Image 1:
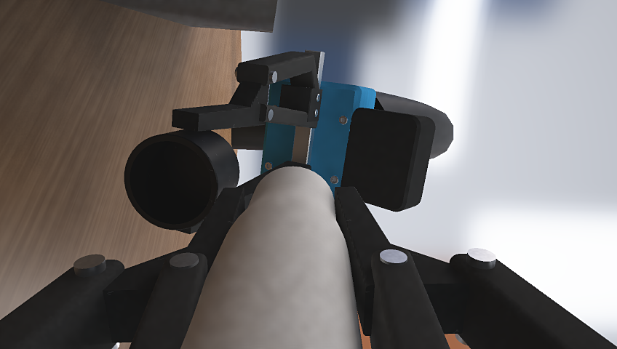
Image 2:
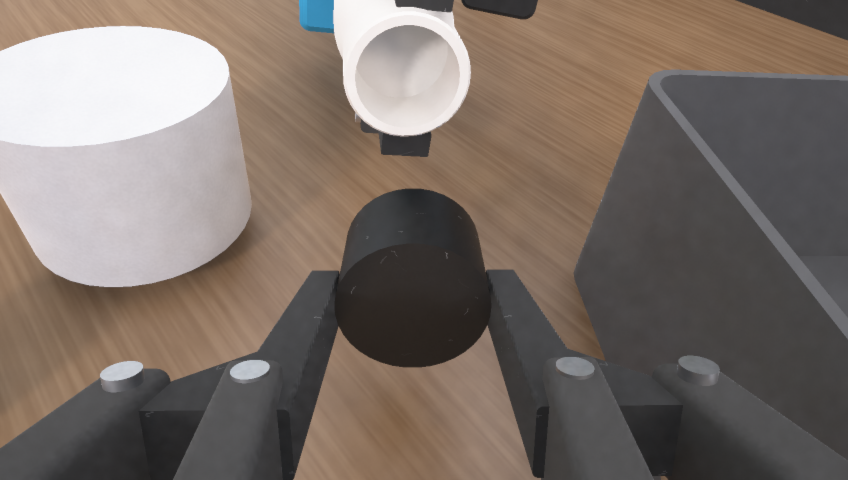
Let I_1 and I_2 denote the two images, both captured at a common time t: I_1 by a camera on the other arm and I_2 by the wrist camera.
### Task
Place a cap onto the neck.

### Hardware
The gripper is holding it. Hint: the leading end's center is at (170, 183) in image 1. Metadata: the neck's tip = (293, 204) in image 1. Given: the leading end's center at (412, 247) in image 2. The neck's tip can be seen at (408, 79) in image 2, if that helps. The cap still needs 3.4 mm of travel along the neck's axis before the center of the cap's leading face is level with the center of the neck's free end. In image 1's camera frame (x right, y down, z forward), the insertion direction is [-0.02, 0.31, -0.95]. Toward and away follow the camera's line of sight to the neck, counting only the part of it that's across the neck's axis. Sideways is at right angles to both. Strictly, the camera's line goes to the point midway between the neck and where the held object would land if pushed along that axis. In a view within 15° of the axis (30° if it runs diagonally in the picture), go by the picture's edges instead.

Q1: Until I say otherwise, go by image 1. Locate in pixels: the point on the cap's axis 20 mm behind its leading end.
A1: (196, 170)
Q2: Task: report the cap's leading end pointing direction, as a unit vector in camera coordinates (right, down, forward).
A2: [-0.12, 0.20, -0.97]
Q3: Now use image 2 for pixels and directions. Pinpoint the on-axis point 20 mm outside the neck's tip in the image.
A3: (421, 128)
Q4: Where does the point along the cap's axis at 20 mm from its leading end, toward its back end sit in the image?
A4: (413, 304)
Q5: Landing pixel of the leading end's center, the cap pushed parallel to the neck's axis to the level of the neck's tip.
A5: (411, 238)
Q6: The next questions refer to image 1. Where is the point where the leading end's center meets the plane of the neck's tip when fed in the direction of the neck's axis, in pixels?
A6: (165, 187)
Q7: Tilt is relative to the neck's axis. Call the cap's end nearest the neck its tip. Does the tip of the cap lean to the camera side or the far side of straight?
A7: It leans to the camera side, by 3°.
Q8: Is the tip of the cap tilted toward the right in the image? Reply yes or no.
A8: no
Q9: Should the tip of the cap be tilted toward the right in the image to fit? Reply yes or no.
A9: yes
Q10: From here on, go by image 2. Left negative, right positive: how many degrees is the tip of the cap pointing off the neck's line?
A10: 5°
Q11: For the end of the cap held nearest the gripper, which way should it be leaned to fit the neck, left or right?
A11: right
